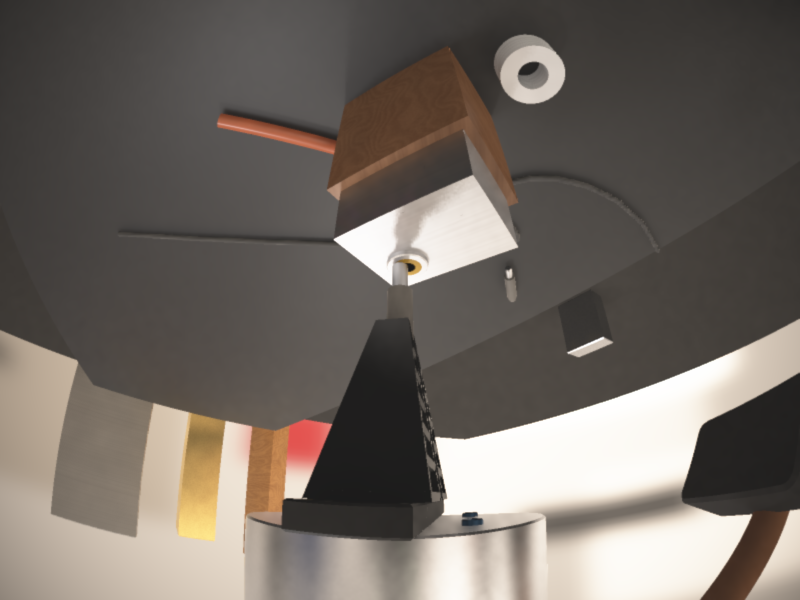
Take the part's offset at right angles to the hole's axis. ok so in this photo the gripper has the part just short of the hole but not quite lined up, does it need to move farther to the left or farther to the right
farther to the right
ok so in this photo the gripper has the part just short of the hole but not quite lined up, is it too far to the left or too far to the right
too far to the left
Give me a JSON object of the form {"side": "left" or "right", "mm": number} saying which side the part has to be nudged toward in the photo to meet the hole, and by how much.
{"side": "right", "mm": 2.7}
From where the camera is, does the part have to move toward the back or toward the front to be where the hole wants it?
back
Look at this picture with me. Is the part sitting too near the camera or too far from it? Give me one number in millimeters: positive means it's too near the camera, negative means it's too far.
+1.7 mm
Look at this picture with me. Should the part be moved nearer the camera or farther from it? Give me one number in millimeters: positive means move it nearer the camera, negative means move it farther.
-1.7 mm
